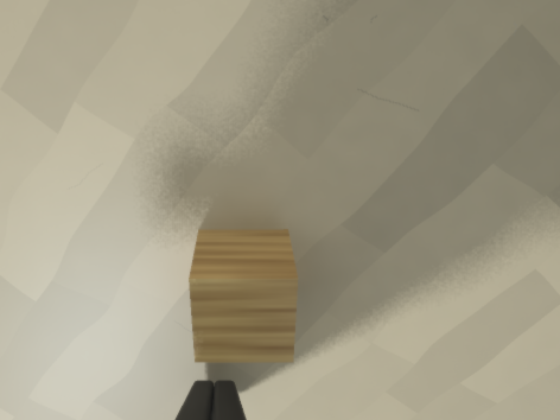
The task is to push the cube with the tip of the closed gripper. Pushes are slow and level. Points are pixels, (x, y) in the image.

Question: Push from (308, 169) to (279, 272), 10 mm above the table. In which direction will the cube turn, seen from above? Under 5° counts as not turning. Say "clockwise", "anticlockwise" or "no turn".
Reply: clockwise
